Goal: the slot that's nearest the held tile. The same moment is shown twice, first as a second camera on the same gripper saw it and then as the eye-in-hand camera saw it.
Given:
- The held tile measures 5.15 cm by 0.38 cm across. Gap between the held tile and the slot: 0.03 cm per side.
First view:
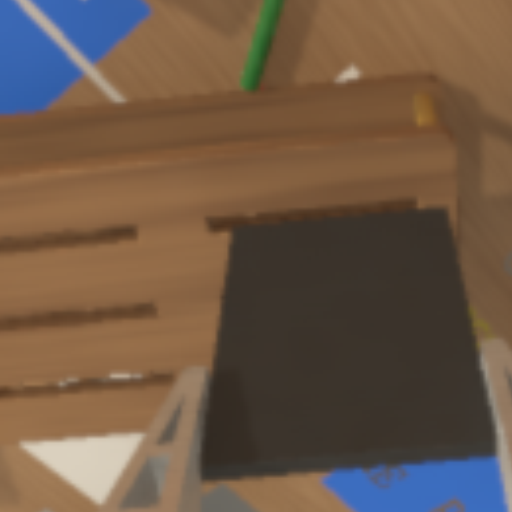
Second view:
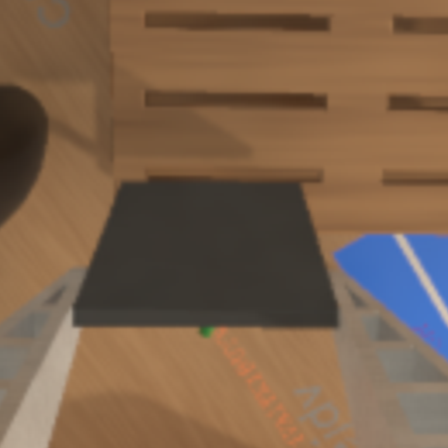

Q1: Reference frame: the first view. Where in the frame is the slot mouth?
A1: (313, 217)
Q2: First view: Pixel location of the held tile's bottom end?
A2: (339, 222)
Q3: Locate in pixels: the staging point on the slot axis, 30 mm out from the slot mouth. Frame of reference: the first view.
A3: (312, 279)
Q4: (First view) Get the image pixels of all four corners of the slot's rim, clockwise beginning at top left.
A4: (207, 219), (418, 198), (418, 215), (210, 235)
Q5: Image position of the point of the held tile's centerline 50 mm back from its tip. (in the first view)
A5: (344, 340)
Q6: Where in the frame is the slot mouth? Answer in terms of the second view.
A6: (234, 175)
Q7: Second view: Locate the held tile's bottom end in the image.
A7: (211, 187)
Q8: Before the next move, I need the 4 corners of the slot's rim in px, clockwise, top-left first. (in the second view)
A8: (146, 166), (322, 169), (321, 183), (146, 181)
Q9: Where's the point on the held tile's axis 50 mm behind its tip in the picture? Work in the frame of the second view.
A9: (209, 249)
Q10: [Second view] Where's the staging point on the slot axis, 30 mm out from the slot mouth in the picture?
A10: (235, 206)
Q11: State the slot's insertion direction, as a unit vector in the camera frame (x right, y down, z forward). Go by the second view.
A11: [-0.02, -0.31, 0.95]
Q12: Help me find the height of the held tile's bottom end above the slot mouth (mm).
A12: 7.4 mm
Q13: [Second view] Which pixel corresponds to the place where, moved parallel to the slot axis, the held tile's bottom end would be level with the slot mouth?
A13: (211, 180)
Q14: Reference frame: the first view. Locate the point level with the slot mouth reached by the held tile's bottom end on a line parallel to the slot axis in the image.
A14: (339, 208)
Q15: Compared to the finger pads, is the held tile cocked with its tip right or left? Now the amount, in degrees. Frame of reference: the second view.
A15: 0 deg
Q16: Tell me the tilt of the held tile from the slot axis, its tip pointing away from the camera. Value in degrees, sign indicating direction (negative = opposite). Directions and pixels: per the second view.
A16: 0
